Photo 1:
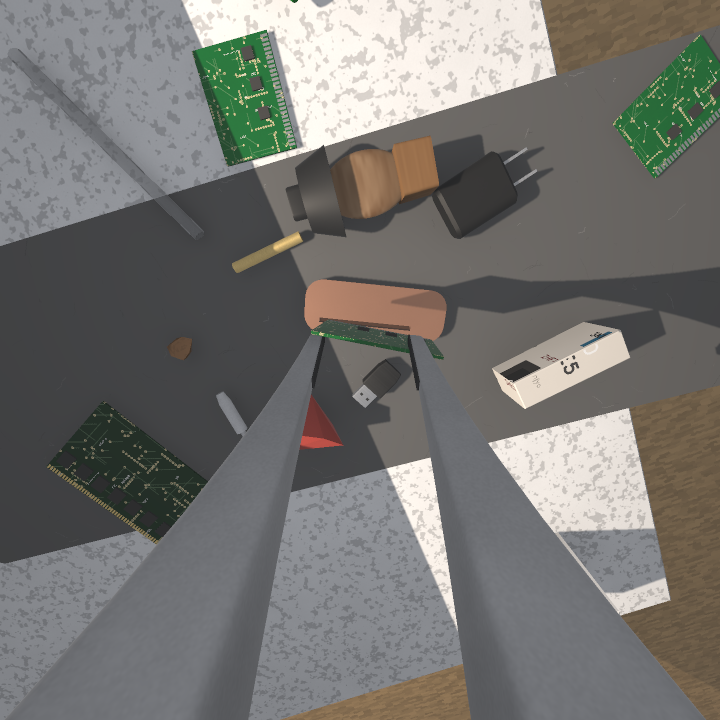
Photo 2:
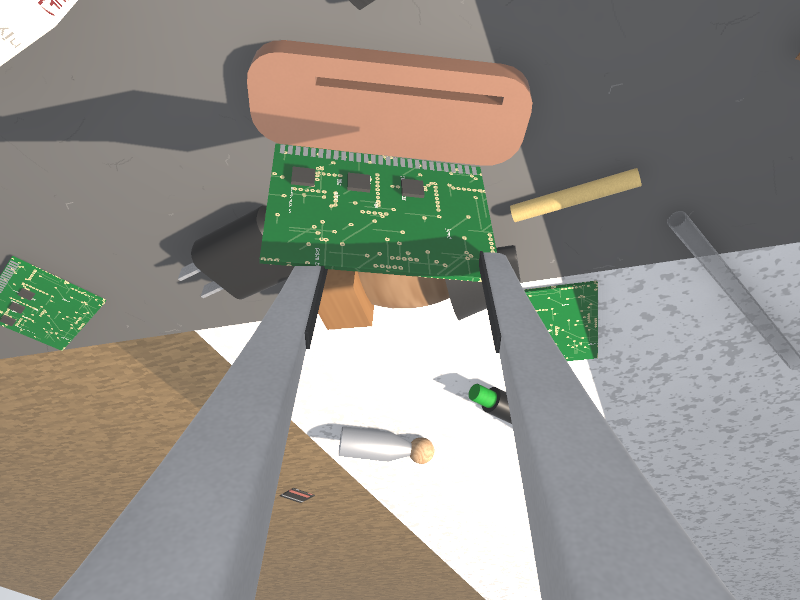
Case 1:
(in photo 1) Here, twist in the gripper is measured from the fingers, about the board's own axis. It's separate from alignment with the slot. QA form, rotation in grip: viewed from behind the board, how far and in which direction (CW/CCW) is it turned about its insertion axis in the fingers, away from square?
10° CW
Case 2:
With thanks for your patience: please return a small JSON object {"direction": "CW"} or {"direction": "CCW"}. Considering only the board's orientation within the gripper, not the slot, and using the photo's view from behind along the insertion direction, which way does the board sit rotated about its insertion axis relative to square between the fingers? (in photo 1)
{"direction": "CW"}
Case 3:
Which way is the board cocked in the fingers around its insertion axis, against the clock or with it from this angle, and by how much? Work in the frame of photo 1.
With the clock, 10°
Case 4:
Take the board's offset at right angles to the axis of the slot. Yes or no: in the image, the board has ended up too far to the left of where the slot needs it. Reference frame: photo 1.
No
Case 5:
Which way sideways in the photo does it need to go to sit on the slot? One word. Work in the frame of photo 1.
left
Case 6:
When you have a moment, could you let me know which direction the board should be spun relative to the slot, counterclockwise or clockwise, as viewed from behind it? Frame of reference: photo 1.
Counterclockwise
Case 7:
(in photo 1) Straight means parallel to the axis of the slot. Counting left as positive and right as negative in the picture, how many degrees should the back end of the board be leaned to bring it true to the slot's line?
-5°
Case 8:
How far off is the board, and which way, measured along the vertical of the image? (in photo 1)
1 mm toward the top
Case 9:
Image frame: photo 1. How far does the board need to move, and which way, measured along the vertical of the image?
1 mm toward the bottom
